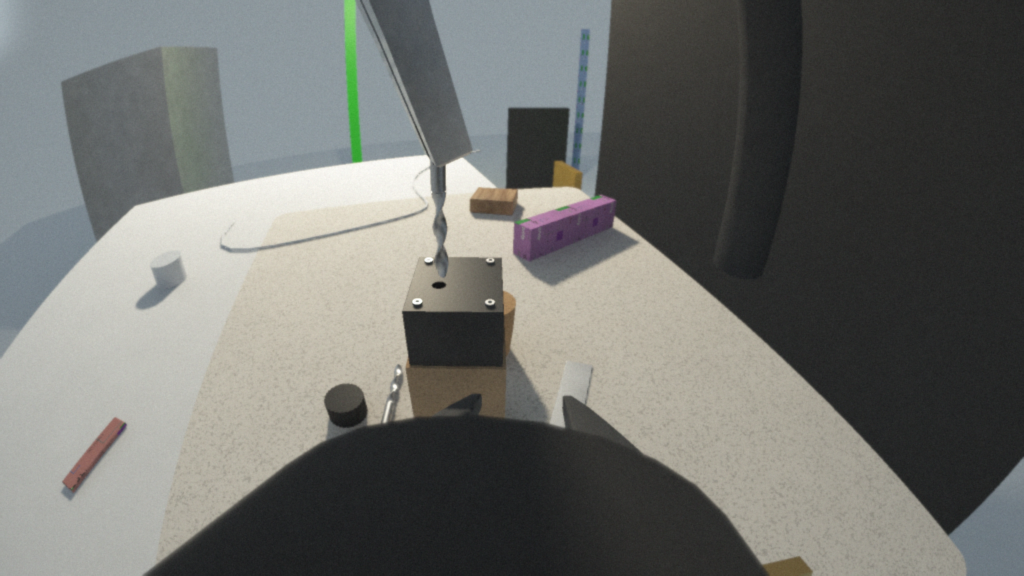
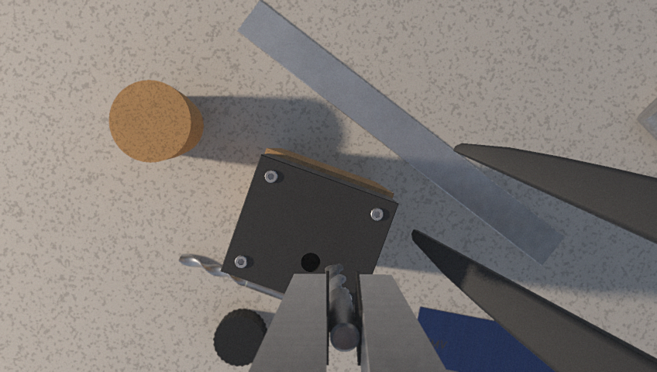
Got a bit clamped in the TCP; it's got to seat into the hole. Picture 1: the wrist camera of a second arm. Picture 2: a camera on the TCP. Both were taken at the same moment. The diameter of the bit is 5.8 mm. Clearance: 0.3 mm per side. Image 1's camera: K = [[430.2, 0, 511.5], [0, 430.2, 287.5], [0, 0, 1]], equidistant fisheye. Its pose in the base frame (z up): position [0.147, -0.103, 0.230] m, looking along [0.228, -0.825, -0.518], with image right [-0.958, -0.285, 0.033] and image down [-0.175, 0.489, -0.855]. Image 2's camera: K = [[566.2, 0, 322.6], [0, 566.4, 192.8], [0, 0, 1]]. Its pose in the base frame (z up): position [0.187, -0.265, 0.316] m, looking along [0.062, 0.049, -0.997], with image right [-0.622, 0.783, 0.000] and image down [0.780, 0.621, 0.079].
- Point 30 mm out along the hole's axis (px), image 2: (308, 284)
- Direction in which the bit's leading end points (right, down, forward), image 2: [-0.01, -0.08, 1.00]
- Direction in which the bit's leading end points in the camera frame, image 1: [-0.04, 0.85, 0.53]
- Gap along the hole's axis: 9.3 mm
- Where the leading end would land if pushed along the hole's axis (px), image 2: (333, 262)
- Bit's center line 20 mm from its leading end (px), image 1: (439, 229)
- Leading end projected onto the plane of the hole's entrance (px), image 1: (443, 293)
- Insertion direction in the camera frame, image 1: [-0.03, 0.85, 0.52]
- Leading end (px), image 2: (334, 268)
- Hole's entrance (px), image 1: (439, 285)
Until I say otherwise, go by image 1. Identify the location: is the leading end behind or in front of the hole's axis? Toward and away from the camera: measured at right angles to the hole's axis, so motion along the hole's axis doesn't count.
In front
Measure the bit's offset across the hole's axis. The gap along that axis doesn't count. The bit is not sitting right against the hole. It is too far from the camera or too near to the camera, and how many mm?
Too near to the camera, by 7.3 mm.
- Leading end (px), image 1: (441, 274)
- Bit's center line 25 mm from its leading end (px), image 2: (337, 288)
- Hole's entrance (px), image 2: (310, 262)
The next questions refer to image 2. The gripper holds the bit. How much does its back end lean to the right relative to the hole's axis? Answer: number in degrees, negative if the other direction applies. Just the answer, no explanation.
1
